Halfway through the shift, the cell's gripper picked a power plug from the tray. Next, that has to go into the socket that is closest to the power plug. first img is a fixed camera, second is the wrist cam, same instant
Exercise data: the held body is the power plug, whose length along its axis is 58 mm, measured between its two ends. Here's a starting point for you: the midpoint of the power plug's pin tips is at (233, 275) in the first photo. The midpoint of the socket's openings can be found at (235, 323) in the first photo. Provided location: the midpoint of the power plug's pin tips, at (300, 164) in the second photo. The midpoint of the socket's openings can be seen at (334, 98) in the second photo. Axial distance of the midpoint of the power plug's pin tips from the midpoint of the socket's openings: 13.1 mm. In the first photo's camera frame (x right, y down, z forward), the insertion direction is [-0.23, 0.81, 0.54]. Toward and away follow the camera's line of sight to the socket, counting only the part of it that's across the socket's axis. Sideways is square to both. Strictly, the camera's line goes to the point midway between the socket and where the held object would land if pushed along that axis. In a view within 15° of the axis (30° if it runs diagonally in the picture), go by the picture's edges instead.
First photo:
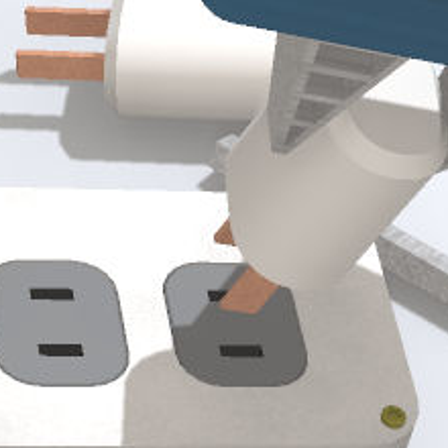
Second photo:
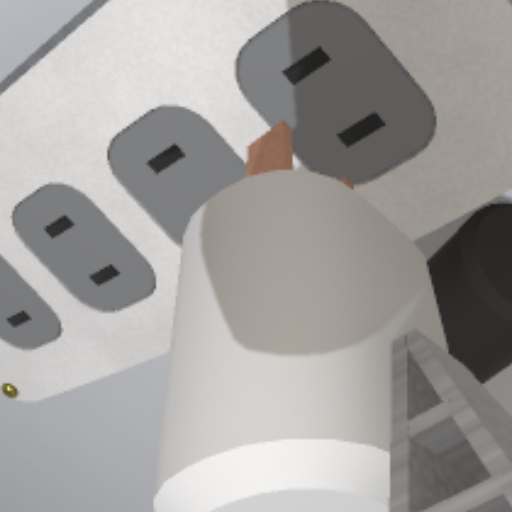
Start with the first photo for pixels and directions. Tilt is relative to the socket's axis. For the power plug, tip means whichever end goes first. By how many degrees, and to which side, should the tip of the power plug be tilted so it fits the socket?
15.8° to the right
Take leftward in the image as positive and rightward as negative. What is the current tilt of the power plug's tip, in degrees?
15.8°
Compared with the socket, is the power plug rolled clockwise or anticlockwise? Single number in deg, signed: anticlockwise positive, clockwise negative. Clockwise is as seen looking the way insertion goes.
0.0
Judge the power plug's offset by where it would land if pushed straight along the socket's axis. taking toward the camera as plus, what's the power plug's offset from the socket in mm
+2.7 mm
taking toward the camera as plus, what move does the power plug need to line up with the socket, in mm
-2.7 mm
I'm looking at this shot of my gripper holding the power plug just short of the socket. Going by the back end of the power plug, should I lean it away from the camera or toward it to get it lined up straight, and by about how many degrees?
Away from the camera, 8.2°
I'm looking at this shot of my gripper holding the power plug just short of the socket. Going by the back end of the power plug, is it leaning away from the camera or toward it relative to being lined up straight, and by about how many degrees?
Toward the camera, 8.2°
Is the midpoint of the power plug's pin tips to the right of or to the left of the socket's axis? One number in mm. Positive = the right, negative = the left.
-2.5
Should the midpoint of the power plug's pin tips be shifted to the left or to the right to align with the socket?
Right
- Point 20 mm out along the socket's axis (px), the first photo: (259, 239)
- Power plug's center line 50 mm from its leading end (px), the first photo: (368, 114)
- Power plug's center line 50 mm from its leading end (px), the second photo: (324, 483)
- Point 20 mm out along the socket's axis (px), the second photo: (297, 172)
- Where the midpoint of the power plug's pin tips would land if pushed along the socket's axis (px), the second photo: (323, 117)
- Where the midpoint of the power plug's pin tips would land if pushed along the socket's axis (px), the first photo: (217, 330)
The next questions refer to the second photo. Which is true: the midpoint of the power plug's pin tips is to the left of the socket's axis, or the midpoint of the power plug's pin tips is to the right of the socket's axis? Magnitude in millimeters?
Left, 0.1 mm
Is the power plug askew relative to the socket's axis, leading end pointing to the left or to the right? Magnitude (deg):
Left, 17.2°
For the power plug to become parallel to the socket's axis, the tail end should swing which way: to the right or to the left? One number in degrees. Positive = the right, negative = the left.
-17.2
